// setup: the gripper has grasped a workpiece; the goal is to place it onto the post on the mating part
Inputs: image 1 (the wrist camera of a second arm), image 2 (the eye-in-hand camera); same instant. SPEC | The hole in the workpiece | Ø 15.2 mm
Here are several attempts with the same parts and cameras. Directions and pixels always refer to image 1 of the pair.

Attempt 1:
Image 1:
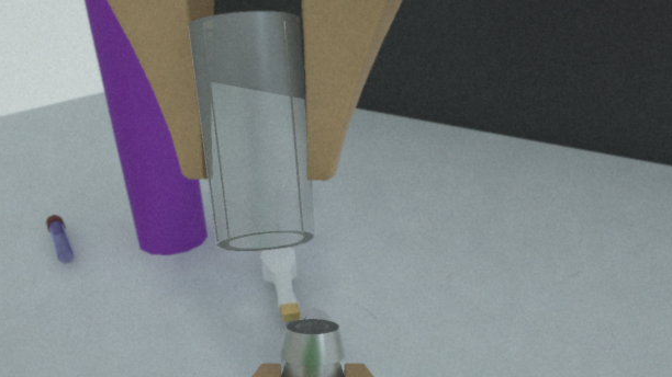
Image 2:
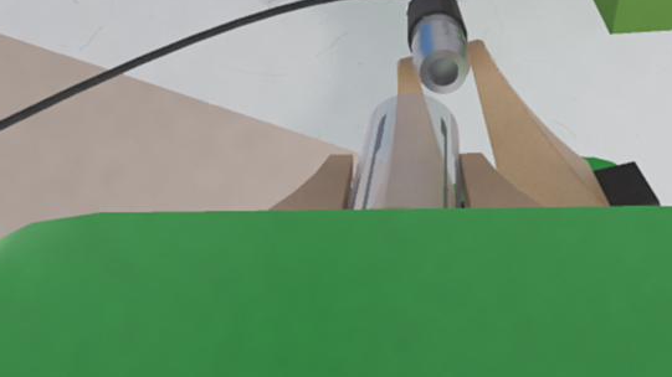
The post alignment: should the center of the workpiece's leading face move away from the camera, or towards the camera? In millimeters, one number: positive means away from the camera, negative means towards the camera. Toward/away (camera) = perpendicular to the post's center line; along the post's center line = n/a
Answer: 4.6
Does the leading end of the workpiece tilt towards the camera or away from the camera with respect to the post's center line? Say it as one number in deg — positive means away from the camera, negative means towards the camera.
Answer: 3
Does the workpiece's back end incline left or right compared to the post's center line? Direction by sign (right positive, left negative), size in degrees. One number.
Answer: -5
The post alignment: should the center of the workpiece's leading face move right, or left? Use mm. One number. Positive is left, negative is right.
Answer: -9.6
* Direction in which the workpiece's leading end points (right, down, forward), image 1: [0.08, 0.95, 0.29]

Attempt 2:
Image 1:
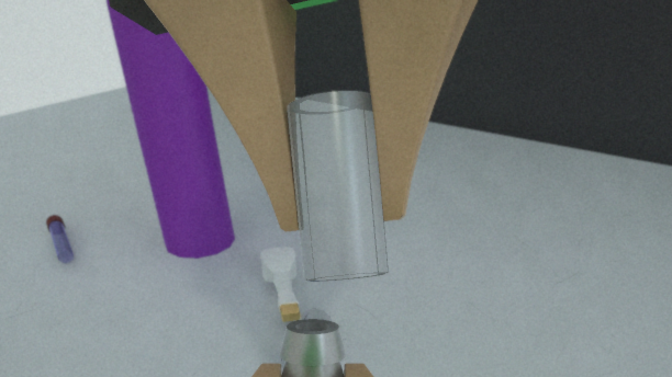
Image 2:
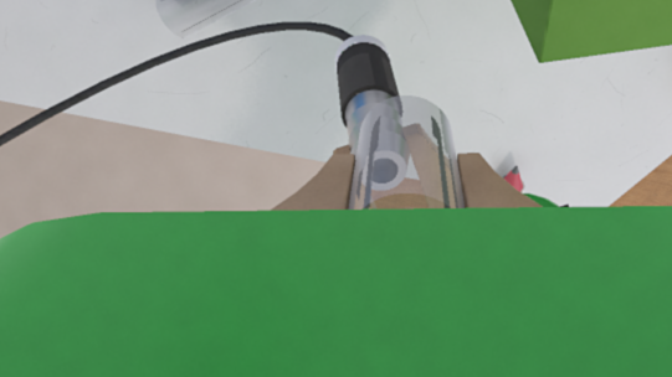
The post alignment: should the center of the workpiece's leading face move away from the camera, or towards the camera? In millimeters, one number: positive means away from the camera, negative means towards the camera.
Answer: -12.9
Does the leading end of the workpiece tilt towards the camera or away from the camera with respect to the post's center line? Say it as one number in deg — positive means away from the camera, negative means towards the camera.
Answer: -9
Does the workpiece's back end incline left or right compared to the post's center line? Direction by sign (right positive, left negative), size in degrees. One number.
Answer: -6
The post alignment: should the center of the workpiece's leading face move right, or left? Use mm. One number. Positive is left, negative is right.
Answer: 7.7
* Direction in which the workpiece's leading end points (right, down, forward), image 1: [0.10, 0.99, 0.09]

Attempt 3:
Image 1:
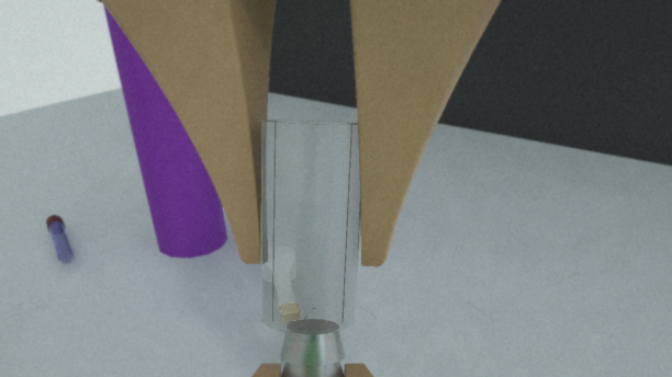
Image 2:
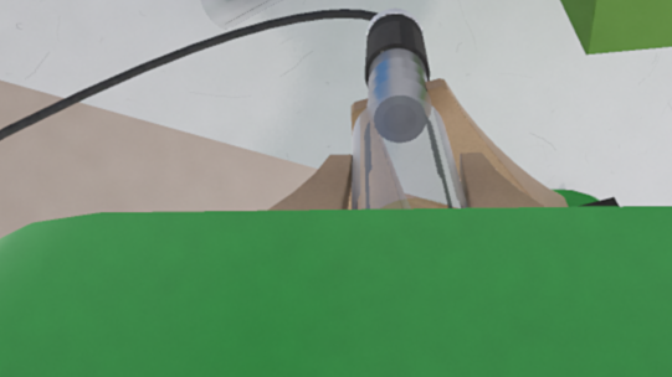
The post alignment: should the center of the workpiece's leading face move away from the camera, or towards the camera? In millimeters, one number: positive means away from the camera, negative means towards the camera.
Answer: 2.8
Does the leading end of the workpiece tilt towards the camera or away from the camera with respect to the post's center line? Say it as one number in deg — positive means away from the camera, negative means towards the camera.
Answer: 1
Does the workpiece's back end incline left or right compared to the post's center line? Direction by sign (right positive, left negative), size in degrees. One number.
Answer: 2
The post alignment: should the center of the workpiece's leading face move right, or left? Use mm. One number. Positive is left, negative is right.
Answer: -1.1
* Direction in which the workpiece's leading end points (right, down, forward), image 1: [-0.03, 0.96, 0.27]
